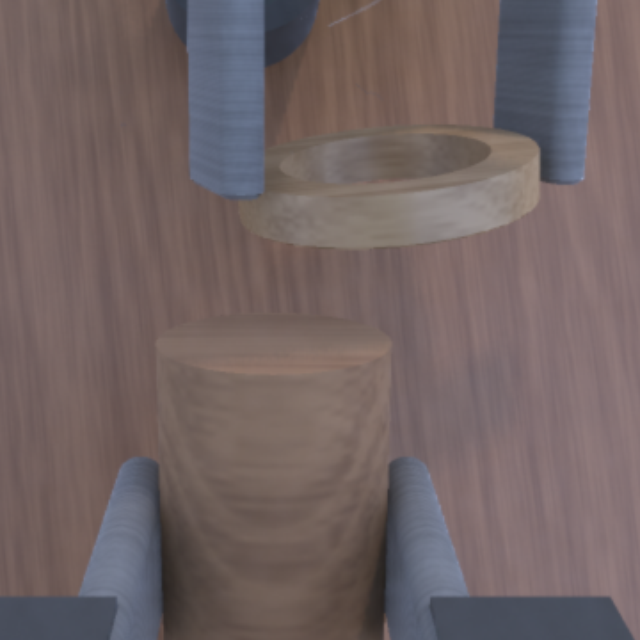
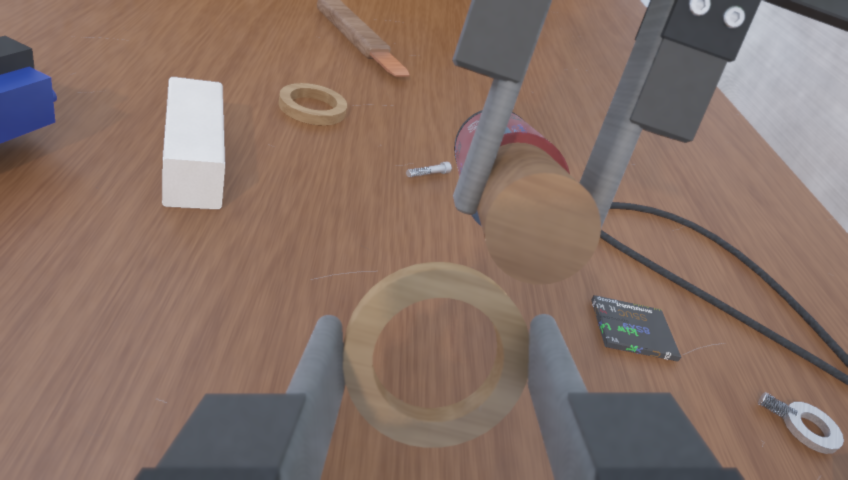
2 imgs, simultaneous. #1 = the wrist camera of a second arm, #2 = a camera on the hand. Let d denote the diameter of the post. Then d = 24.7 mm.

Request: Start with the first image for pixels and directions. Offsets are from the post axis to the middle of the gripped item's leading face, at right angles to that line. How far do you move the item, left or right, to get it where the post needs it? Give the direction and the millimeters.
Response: 12.9 mm left
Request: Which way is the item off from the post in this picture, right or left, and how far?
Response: Right, 12.9 mm
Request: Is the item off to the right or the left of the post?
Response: It's off to the right.
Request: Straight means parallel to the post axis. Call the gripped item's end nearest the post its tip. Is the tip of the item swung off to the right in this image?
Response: Yes.
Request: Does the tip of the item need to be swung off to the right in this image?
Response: No.
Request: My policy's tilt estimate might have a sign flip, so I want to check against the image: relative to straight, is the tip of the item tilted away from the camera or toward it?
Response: The tip is tilted away from the camera.
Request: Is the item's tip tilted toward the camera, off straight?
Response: No.
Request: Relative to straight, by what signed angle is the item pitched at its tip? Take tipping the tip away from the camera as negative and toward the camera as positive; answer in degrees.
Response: -7°
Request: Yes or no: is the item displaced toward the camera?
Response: No
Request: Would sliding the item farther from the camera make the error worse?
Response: Yes
